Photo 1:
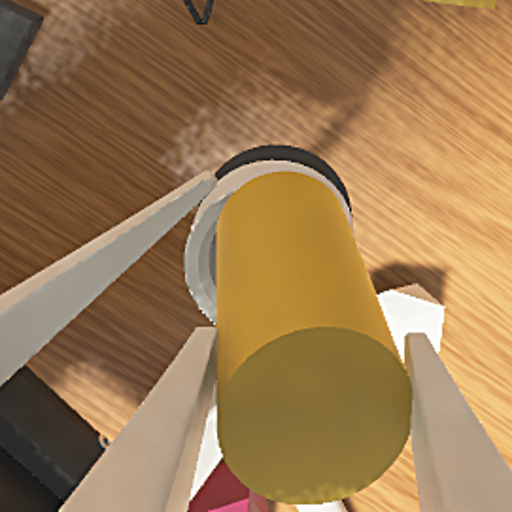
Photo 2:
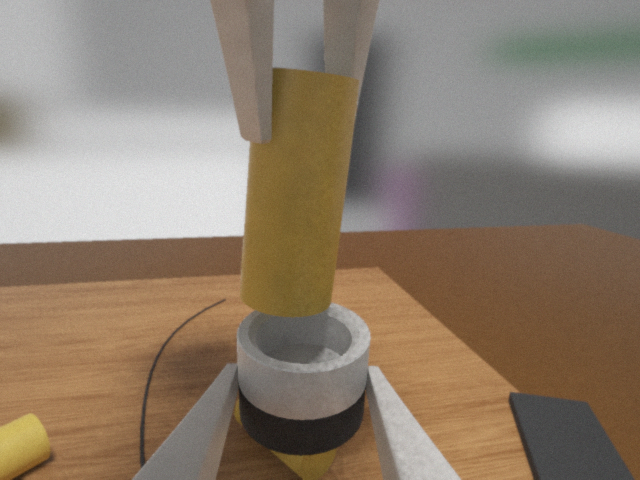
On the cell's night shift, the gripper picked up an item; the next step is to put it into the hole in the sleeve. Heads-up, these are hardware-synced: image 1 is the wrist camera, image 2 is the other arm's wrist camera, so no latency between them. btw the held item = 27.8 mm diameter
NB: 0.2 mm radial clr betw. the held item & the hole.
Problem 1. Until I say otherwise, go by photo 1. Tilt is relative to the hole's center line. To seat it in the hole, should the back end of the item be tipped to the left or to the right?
left
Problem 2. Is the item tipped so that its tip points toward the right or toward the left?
Its tip points toward the left.
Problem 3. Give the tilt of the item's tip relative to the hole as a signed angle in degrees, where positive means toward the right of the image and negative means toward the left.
-6°
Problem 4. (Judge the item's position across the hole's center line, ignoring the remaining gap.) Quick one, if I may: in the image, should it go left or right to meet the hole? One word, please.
left
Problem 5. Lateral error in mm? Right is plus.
1.7 mm
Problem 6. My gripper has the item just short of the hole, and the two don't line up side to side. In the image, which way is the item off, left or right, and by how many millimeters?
Right, 1.7 mm
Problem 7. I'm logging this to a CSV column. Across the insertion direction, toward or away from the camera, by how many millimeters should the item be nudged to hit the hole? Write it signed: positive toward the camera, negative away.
-10.2
